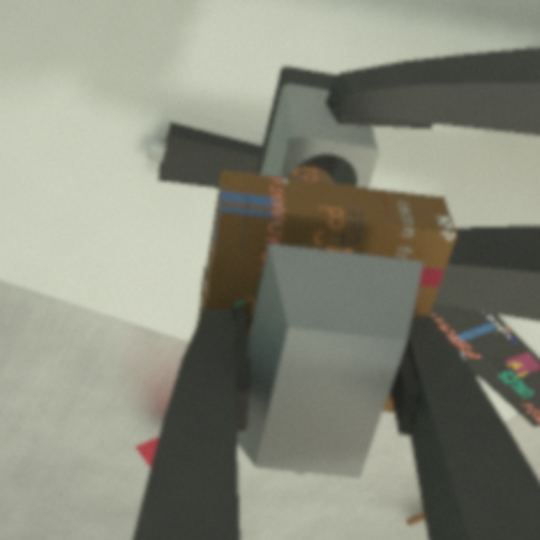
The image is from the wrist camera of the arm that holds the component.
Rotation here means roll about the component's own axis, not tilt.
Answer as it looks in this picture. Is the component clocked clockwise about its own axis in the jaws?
Yes

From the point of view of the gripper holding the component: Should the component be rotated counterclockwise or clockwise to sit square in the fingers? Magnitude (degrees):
6° counterclockwise

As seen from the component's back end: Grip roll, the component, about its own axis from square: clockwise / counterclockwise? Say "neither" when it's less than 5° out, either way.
Clockwise

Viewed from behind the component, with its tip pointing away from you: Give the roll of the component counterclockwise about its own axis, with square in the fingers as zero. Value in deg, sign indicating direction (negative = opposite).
-6
